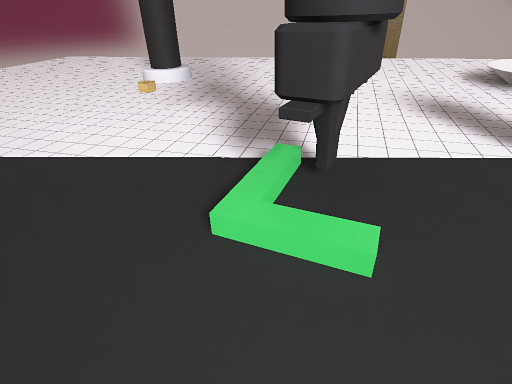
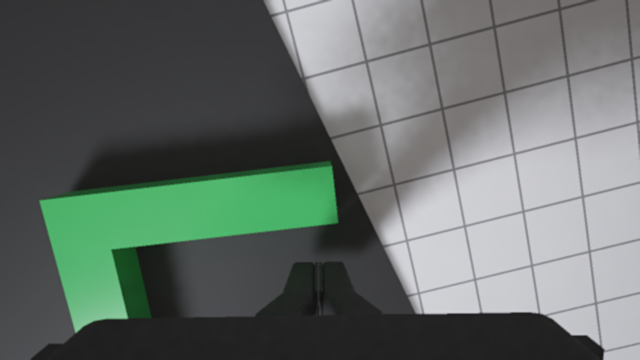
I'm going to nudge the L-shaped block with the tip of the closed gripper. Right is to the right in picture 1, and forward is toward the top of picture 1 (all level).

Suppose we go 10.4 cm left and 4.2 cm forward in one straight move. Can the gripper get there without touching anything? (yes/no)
no
